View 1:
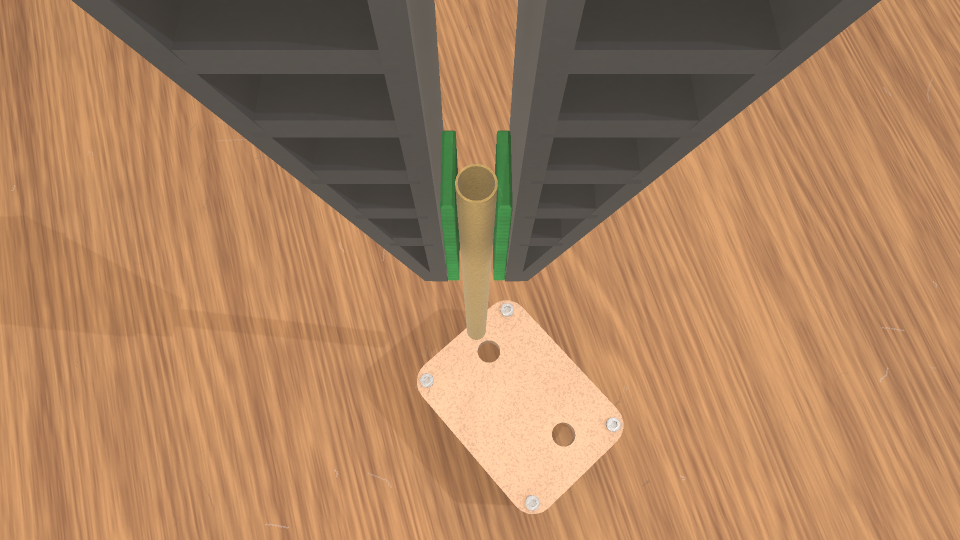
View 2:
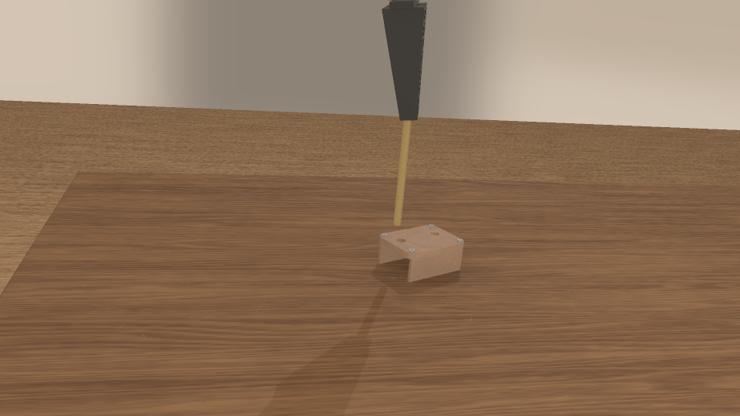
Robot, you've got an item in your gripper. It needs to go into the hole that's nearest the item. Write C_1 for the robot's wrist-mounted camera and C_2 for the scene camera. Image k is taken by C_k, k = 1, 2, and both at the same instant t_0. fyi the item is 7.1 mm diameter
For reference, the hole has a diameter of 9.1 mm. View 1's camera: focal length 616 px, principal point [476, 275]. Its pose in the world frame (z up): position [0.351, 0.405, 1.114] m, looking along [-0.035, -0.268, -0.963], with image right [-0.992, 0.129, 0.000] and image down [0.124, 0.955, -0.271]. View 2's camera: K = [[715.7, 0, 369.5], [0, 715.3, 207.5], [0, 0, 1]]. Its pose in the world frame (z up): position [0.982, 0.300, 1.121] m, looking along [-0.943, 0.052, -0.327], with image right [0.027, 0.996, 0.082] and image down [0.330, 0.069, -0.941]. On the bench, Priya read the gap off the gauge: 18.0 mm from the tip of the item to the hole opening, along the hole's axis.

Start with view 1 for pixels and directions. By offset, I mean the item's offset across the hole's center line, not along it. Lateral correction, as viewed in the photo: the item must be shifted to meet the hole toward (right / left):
Right
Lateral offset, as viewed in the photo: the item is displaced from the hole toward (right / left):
Left
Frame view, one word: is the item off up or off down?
up
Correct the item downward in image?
Yes
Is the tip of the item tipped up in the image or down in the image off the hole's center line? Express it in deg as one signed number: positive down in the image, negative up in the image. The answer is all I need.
0
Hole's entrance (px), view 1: [488, 351]
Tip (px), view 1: [476, 330]
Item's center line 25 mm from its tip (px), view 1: [476, 316]
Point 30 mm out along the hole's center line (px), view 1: [490, 338]
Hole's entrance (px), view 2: [401, 240]
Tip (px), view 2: [397, 224]
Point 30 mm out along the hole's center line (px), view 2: [404, 211]
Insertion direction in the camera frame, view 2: [-0.08, 0.94, 0.33]
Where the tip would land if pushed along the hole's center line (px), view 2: [395, 241]
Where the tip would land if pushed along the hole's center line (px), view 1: [476, 338]
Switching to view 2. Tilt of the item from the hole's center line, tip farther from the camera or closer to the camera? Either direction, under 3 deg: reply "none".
none
